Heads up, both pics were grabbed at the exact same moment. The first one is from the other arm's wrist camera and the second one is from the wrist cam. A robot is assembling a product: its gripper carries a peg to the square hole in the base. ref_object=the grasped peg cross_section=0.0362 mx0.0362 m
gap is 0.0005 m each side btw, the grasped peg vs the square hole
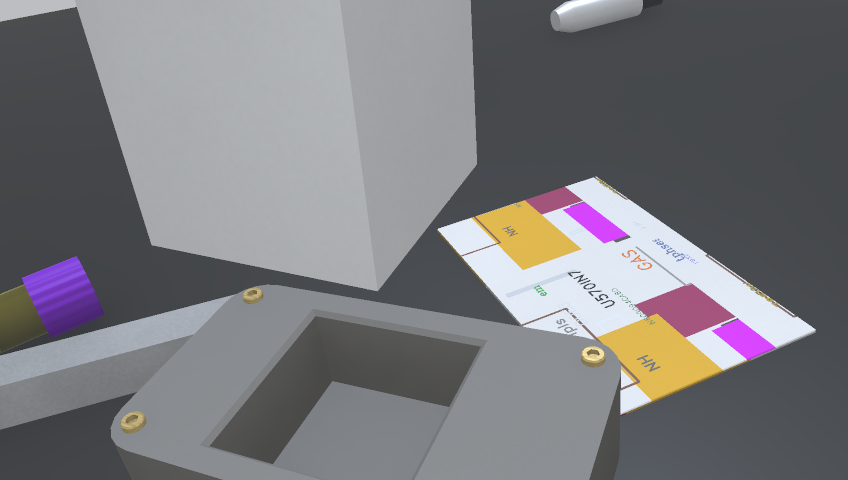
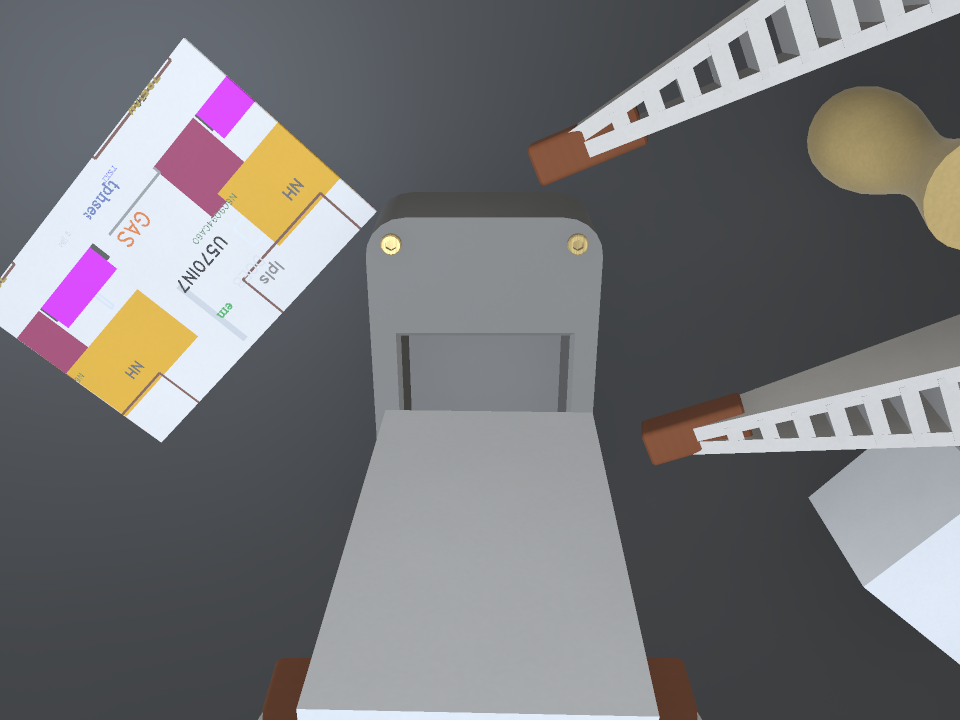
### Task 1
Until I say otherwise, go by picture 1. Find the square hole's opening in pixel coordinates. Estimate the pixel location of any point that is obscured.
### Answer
x=350, y=390
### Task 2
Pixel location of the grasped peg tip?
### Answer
x=324, y=202
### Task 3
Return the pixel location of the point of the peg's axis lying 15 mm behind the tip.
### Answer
x=309, y=110
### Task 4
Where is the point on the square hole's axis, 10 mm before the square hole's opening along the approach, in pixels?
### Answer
x=340, y=348
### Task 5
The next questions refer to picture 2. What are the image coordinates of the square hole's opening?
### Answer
x=485, y=411
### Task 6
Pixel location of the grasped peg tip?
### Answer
x=488, y=500
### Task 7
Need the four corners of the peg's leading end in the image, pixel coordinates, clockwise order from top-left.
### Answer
x=385, y=409, x=592, y=412, x=582, y=583, x=393, y=579
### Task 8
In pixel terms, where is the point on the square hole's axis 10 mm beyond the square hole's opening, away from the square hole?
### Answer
x=485, y=433
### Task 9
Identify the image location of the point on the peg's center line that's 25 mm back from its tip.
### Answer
x=485, y=586
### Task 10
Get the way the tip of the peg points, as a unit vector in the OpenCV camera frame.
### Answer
[0.03, -0.38, 0.92]
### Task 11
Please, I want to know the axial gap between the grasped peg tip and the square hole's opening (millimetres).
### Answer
40.6
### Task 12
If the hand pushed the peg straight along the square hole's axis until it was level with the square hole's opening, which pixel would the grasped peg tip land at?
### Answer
x=486, y=397
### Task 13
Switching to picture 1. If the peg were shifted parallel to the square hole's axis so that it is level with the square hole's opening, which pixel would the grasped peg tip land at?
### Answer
x=368, y=395
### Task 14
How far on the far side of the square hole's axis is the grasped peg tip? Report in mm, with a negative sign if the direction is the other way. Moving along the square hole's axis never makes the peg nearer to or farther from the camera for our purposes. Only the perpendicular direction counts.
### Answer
-2.5
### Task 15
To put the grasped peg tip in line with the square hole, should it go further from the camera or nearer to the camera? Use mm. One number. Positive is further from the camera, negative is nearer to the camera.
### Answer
2.5
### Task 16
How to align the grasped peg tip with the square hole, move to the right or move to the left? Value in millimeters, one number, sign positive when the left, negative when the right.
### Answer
2.9
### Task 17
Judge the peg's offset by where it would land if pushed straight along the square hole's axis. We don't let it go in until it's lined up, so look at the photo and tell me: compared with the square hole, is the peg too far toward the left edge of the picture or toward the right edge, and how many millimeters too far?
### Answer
Toward the right edge, 2.9 mm
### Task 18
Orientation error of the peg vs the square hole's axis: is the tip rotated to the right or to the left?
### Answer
left
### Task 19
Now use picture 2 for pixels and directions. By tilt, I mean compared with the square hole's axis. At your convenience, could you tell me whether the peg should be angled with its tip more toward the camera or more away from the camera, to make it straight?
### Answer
Toward
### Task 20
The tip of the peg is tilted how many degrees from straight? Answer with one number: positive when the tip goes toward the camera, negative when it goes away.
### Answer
-2.7°
